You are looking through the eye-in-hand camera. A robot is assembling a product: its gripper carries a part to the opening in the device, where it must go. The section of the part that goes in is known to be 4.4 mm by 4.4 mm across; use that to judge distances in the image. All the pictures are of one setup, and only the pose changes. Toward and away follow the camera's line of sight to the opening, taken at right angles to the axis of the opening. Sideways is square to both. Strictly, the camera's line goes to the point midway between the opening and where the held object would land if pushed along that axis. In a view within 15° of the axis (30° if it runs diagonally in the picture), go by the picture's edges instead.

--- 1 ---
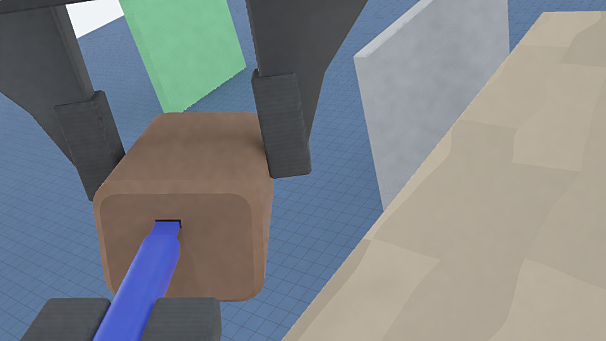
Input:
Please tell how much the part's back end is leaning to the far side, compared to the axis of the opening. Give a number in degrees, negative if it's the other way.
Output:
0.0

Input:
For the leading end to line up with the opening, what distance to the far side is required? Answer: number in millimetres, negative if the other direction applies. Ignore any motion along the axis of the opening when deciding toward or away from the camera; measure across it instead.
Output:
0.0

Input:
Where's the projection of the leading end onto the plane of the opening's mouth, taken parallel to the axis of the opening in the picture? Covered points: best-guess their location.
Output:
(169, 230)

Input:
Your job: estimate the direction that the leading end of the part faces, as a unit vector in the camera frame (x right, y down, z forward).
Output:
[0.00, -0.39, 0.92]

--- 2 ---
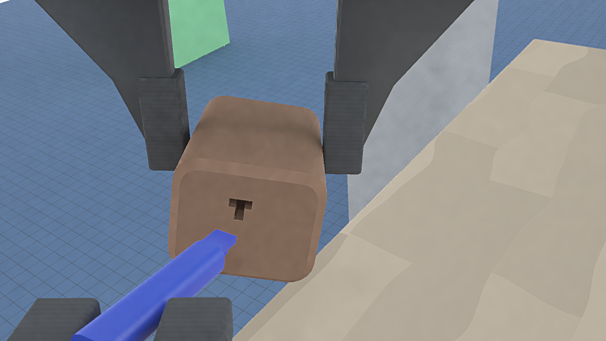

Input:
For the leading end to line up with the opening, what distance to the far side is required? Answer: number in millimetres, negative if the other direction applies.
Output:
-0.7

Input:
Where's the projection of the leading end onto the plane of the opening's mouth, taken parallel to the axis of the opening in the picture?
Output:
(232, 211)

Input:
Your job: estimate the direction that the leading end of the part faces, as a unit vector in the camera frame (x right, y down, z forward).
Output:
[0.38, -0.31, 0.87]

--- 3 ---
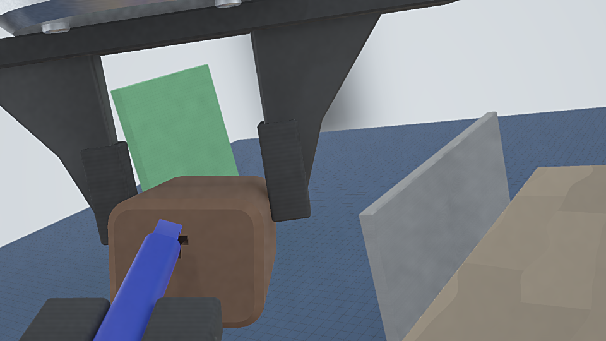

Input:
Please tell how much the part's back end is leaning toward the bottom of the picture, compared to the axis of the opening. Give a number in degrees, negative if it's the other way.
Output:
+17.2

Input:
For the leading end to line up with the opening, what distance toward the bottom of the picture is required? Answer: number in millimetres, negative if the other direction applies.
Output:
+4.8

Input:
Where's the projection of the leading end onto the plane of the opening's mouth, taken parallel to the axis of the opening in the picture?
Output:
(177, 224)

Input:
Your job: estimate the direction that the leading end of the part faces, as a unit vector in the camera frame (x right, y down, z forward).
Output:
[0.00, -0.39, 0.92]

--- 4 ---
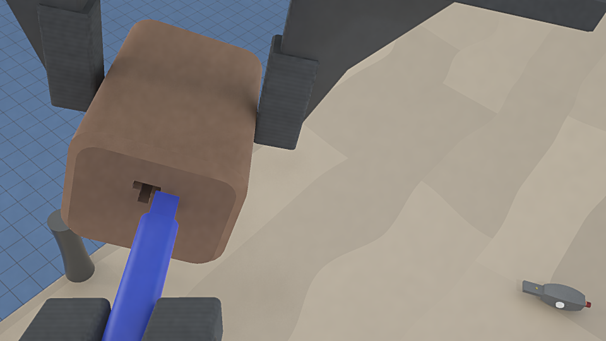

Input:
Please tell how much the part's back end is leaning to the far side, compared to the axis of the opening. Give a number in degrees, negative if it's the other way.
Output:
0.0

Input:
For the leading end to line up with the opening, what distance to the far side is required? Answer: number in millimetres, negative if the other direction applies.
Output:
-0.4

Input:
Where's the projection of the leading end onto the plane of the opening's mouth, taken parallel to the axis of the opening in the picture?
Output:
(165, 200)

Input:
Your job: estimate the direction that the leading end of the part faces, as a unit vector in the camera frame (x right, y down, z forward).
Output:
[0.01, -0.64, 0.77]

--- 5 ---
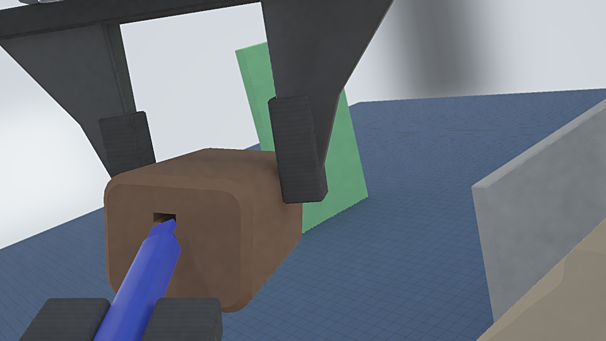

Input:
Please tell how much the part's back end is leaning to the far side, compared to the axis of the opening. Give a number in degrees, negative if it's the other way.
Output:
-4.6

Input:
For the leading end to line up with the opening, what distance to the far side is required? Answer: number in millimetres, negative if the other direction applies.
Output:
+2.5

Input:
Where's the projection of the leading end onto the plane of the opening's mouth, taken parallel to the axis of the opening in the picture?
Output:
(177, 226)

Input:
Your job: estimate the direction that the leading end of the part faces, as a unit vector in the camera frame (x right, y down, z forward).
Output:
[0.00, -0.39, 0.92]

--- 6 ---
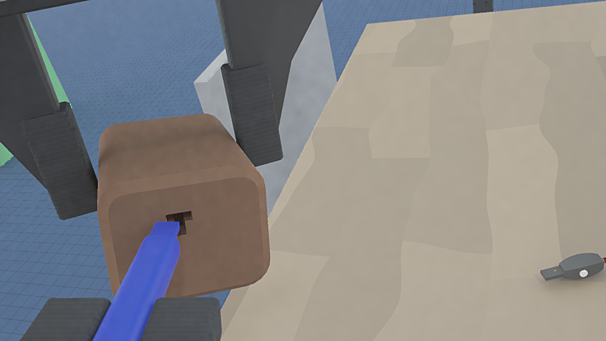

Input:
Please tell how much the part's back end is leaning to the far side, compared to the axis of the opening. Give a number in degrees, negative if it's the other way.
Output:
+0.2

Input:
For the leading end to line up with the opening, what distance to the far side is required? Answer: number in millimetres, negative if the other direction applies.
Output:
-0.4

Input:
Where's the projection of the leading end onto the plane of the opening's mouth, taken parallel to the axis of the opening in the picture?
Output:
(168, 229)

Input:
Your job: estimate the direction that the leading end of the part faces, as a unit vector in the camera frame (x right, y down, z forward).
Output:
[0.00, -0.39, 0.92]

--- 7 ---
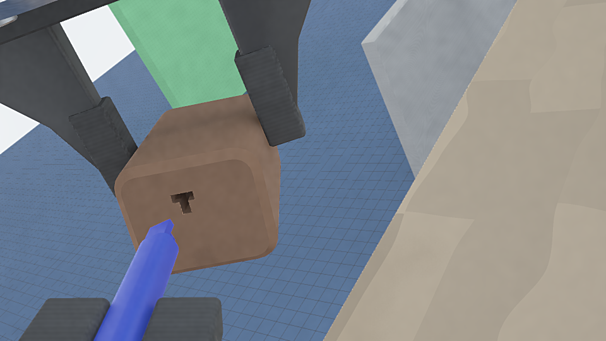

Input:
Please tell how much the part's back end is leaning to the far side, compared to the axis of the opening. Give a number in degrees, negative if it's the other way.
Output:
-0.1

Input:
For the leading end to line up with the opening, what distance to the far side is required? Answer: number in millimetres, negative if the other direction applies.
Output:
+0.4

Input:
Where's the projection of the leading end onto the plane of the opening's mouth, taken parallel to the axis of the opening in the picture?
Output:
(179, 199)

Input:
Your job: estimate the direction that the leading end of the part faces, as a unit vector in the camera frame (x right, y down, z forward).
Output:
[-0.02, -0.38, 0.92]

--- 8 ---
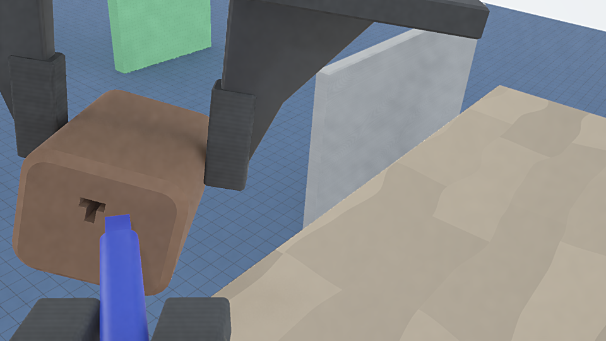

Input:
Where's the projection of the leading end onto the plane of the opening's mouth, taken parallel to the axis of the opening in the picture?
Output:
(124, 216)

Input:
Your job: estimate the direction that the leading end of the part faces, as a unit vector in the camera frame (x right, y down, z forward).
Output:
[-0.30, -0.45, 0.84]
